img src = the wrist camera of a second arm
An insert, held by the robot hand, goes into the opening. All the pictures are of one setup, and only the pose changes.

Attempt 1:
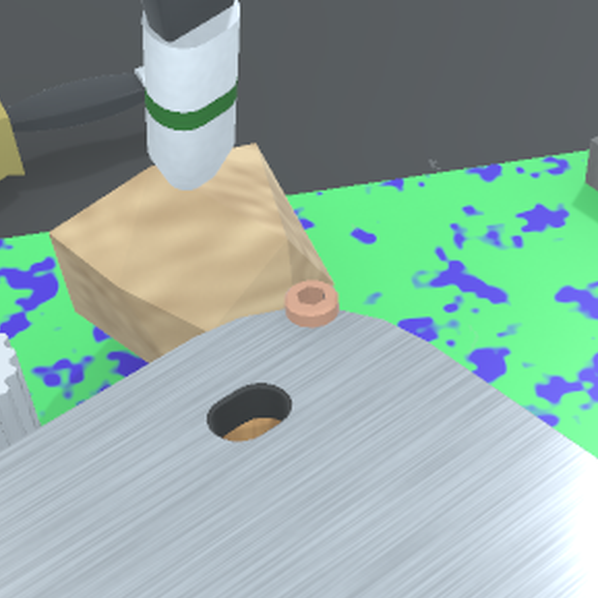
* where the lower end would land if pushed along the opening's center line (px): [232, 423]

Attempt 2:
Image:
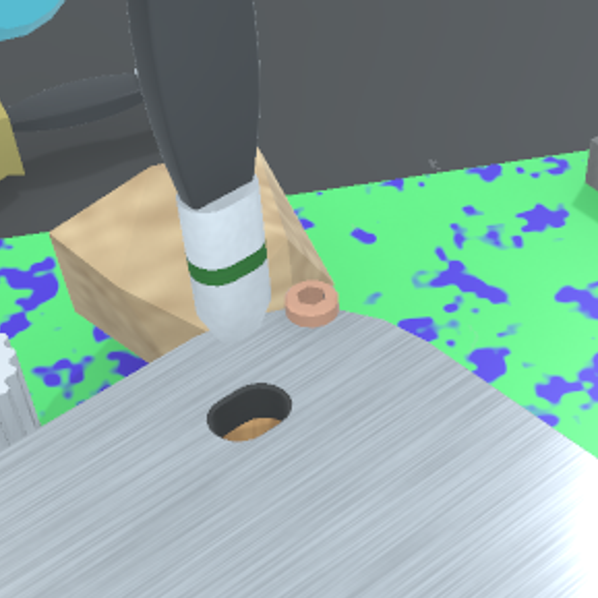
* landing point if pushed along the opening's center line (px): [249, 411]

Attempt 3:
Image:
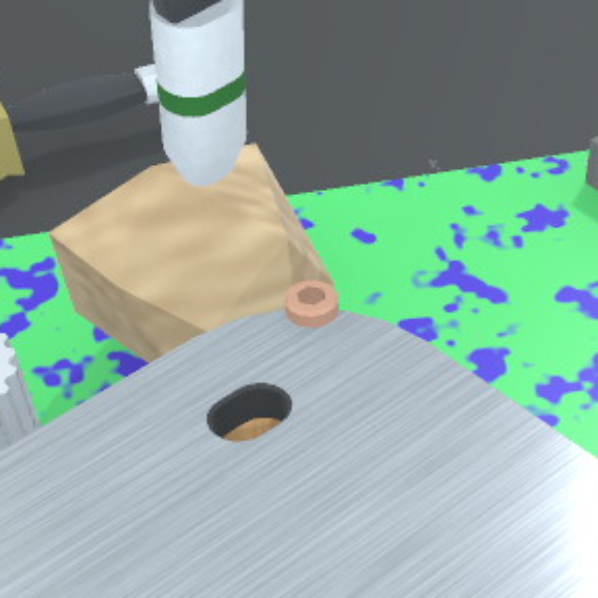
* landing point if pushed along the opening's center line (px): [241, 396]

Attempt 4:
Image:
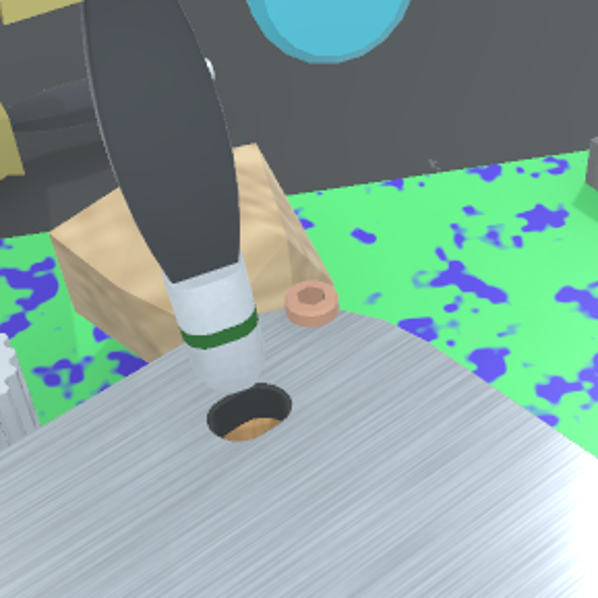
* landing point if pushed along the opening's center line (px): [239, 403]

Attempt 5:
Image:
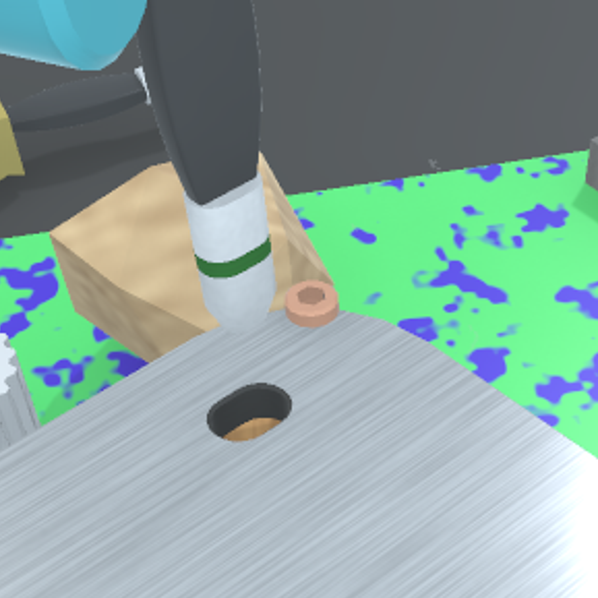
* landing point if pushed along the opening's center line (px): [252, 377]
